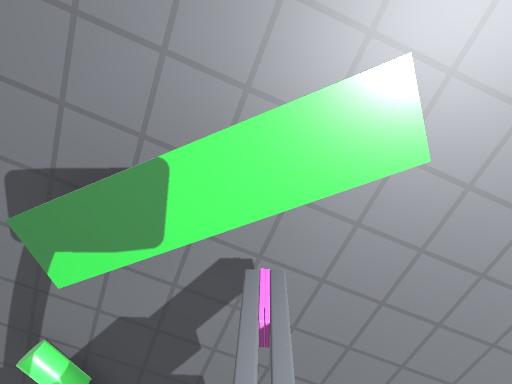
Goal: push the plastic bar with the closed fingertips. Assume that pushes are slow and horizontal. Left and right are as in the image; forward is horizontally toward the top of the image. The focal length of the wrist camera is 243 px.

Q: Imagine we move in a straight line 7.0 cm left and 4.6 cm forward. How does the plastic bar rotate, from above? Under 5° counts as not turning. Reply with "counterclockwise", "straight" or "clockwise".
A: clockwise

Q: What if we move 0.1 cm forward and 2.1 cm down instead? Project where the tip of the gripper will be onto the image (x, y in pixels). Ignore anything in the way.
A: (265, 253)

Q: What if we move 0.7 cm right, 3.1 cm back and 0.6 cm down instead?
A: (276, 323)

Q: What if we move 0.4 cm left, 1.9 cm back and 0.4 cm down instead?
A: (256, 306)

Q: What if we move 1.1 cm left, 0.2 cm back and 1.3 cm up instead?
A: (236, 305)
